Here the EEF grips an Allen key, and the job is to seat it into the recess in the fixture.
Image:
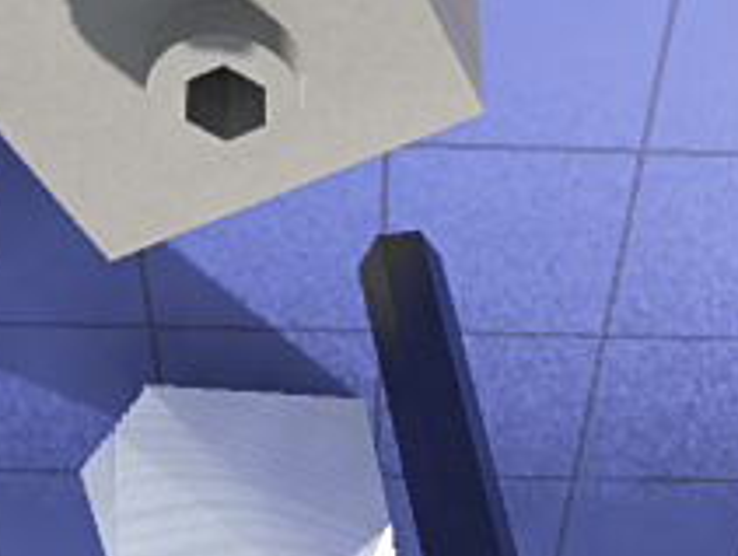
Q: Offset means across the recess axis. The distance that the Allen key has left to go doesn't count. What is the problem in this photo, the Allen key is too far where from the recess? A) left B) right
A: B
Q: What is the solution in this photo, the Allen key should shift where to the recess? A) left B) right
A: A
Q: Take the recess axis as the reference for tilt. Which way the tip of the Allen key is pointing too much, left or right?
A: It points too much to the left.
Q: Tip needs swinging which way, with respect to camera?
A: Toward the camera.
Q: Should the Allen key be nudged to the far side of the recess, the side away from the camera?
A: No
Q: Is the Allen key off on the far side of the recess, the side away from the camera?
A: Yes
